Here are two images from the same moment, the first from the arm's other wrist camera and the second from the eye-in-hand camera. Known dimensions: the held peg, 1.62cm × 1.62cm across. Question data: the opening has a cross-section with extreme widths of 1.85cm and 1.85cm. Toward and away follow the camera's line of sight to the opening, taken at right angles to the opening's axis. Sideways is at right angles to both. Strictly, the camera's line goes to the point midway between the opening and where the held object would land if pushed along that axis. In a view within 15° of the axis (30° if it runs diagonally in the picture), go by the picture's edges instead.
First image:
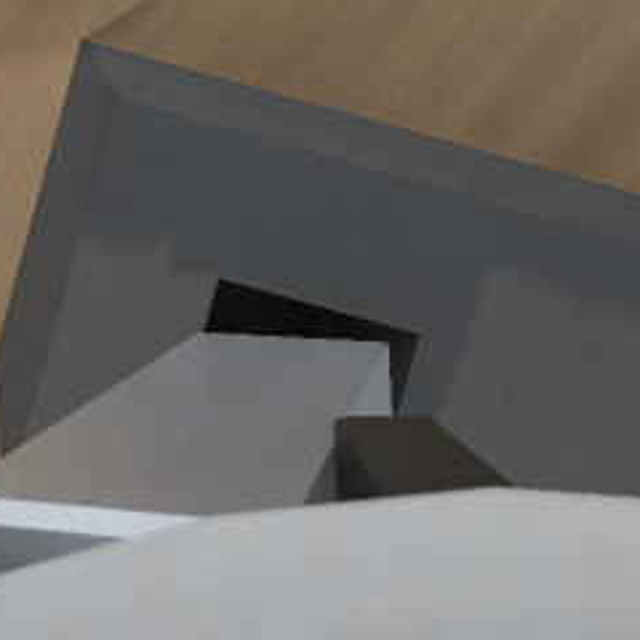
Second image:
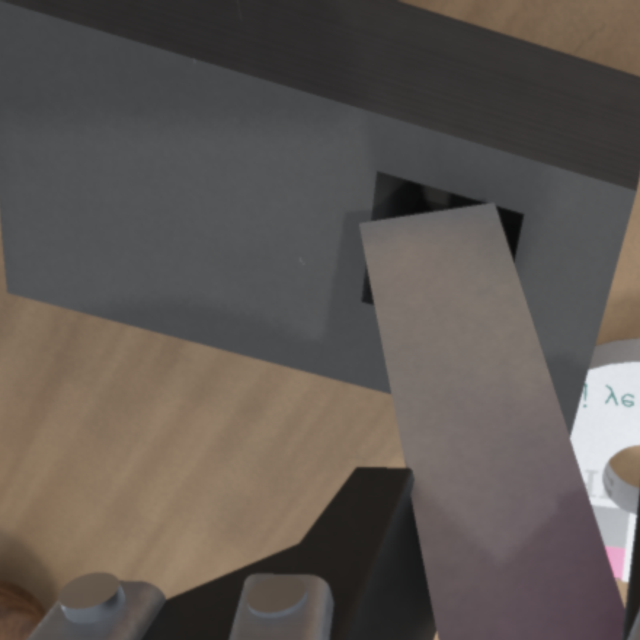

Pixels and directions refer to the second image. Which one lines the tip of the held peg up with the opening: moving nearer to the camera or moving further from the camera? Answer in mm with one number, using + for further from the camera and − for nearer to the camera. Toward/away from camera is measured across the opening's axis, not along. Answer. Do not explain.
1.1

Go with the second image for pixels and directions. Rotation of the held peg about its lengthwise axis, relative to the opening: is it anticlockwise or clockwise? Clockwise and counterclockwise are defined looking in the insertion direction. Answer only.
anticlockwise

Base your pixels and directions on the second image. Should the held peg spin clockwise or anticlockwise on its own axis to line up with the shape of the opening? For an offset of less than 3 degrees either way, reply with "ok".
clockwise

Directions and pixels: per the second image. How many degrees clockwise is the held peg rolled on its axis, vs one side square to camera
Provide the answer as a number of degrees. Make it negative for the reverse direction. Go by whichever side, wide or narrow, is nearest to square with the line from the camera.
3.1

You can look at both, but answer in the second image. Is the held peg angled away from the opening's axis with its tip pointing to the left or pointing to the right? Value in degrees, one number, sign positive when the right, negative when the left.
-21.7

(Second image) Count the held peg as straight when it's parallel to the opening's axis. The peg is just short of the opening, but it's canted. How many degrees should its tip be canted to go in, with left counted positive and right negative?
-21.7°
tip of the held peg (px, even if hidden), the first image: [295, 433]
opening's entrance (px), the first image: [291, 406]
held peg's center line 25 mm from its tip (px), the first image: [253, 495]
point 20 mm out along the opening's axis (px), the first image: [349, 502]
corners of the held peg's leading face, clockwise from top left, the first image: [210, 342], [378, 351], [386, 530], [214, 514]
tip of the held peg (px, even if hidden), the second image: [436, 264]
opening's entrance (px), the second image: [440, 259]
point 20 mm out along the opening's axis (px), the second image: [404, 335]
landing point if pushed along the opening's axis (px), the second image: [442, 251]
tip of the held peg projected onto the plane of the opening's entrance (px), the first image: [286, 417]

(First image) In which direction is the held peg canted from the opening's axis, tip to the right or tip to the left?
right

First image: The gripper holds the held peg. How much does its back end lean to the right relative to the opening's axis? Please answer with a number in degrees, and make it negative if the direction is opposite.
-10.9
